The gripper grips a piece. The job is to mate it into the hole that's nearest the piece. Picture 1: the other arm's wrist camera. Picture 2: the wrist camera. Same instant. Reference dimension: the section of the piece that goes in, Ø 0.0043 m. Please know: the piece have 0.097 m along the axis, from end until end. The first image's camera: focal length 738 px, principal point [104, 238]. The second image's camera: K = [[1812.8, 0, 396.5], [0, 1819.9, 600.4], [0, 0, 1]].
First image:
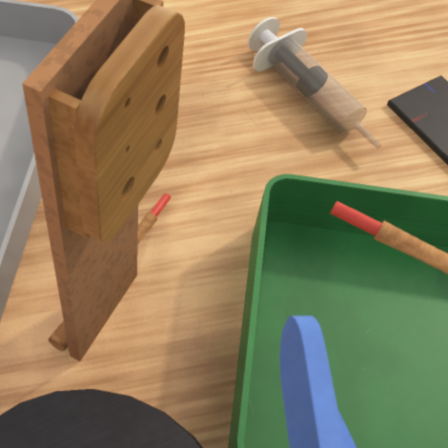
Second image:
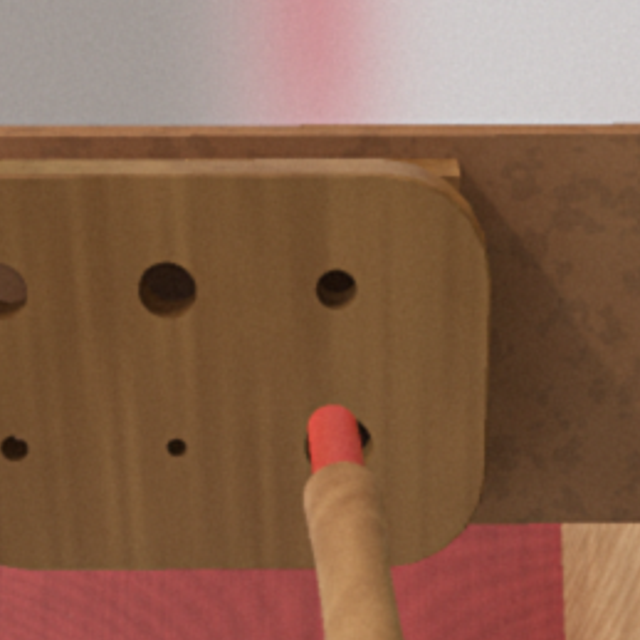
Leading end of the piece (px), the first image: [333, 207]
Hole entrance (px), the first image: [158, 146]
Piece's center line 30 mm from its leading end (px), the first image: [427, 253]
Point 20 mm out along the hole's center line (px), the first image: [213, 170]
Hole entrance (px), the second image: [336, 289]
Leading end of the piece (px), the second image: [332, 427]
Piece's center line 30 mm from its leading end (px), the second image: [356, 585]
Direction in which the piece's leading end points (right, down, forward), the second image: [-0.09, -0.46, 0.88]
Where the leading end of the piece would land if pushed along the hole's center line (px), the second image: [339, 236]
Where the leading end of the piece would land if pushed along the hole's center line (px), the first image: [167, 134]
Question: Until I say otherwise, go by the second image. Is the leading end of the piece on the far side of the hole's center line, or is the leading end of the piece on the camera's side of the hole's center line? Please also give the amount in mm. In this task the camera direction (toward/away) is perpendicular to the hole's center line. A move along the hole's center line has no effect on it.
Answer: Camera's side, 6.2 mm
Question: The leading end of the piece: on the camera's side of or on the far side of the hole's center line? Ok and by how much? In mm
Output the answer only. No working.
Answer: Camera's side, 6.2 mm
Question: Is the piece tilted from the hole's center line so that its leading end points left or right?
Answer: Left
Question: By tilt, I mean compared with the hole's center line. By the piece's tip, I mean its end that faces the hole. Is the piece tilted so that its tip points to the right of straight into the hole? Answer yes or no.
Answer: no
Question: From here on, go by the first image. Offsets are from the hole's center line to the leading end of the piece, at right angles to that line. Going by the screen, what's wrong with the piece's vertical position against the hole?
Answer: It's high
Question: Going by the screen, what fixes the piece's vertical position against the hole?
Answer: Bring it lower
